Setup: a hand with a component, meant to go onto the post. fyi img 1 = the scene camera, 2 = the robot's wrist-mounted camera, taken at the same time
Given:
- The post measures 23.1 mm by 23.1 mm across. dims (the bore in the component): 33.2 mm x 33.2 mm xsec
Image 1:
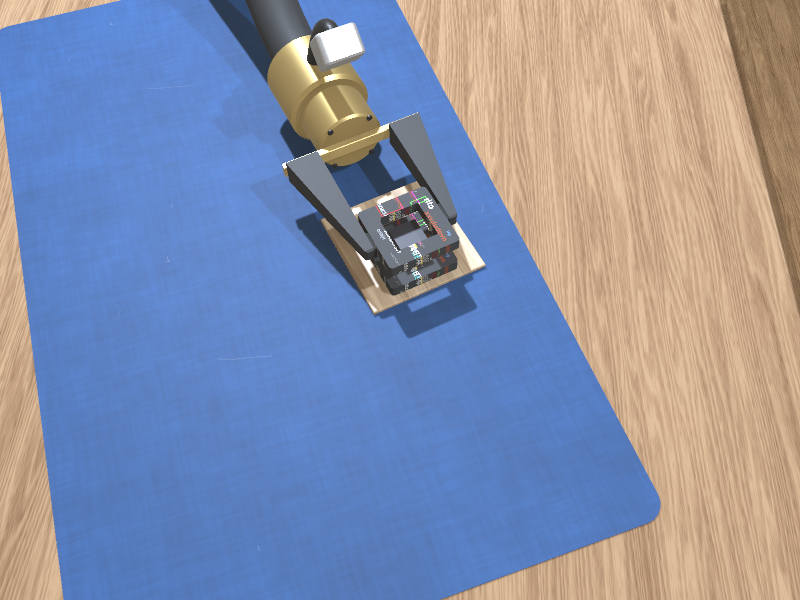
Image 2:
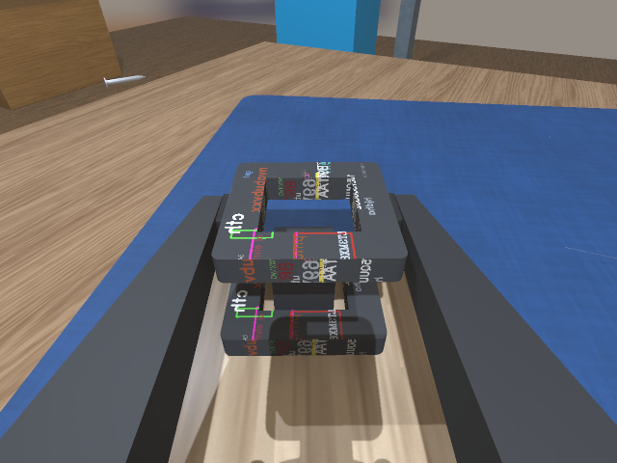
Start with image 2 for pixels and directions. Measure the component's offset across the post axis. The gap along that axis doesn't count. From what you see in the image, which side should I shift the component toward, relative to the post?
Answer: The left

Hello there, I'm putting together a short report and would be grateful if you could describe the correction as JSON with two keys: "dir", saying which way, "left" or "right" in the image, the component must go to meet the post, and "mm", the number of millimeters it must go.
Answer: {"dir": "left", "mm": 2}

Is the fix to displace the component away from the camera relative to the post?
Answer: No

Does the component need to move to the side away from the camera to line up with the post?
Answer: No

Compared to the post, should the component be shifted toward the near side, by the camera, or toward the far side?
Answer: Toward the near side, 4 mm.
